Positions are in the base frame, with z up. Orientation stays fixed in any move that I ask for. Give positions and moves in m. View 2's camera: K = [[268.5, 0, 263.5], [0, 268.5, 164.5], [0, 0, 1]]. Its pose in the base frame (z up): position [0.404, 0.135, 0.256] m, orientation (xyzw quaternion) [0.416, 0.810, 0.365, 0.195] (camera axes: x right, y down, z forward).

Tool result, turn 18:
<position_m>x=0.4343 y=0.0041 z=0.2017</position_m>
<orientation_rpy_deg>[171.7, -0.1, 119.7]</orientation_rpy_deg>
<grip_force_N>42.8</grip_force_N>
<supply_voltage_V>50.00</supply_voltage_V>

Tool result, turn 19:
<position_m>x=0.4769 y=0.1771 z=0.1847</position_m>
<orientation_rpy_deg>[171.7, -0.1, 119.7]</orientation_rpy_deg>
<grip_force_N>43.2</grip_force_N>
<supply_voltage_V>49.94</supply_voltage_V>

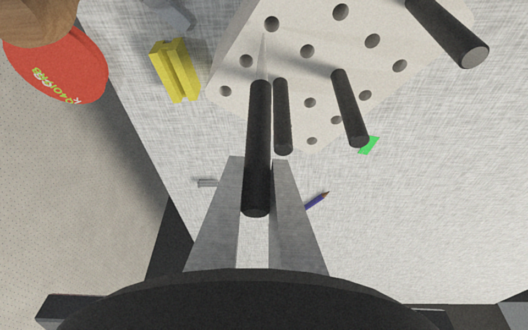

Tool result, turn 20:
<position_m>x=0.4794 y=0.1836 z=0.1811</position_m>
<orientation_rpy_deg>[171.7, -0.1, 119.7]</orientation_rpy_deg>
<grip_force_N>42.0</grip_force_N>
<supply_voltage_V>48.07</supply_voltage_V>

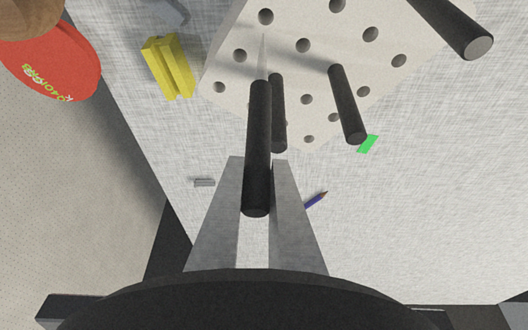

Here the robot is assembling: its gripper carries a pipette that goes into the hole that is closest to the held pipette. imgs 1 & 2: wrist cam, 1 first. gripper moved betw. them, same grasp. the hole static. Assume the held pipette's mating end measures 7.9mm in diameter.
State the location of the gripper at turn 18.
x=0.4343 y=0.0041 z=0.2017
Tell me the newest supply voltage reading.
48.07 V
